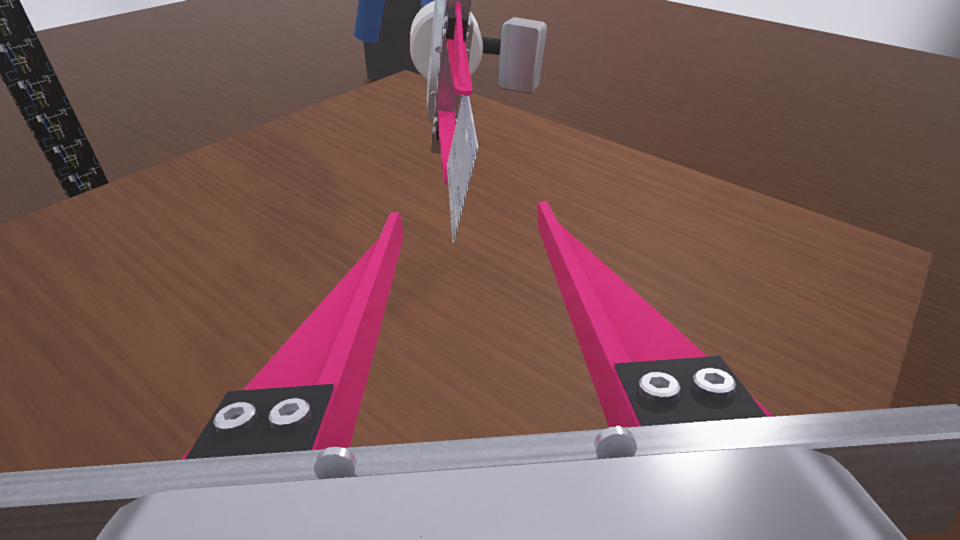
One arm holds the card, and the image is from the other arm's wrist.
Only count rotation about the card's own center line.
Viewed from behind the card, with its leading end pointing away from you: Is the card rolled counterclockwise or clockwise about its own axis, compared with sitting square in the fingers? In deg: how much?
Counterclockwise, 5°

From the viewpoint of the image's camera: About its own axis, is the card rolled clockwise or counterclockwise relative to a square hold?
Clockwise

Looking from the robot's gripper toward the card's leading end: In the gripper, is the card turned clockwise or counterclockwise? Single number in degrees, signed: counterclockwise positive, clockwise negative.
5
